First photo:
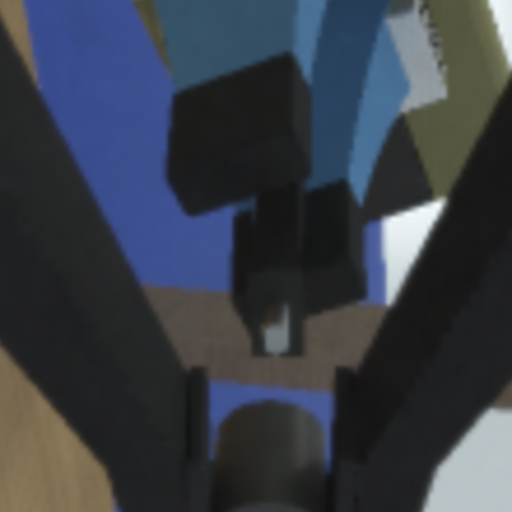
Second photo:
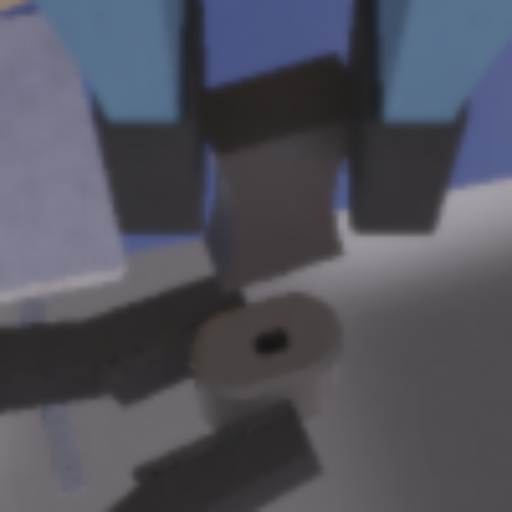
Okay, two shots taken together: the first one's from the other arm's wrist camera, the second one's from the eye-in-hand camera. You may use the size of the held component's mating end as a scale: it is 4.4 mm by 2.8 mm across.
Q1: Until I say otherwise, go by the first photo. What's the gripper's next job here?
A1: It's lined up and straight, so slide it straight in.
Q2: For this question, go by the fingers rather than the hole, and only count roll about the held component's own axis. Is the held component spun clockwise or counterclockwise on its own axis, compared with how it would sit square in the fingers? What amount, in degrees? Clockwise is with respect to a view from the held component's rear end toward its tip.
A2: Hard to tell from this view: probably between 4.0° clockwise and 30.0° counterclockwise. I'd look again from closer, or from another side.
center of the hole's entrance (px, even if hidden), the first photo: (275, 457)
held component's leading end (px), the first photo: (276, 340)
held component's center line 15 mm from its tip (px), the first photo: (277, 261)
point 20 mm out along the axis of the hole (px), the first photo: (276, 338)
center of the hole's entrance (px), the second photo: (271, 342)
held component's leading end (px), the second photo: (273, 267)
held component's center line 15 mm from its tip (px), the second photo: (275, 195)
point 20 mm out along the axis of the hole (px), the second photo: (273, 266)
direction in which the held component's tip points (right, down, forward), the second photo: [0.00, 0.43, 0.90]
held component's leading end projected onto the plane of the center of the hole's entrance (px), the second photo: (271, 342)
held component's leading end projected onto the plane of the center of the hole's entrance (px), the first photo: (275, 457)
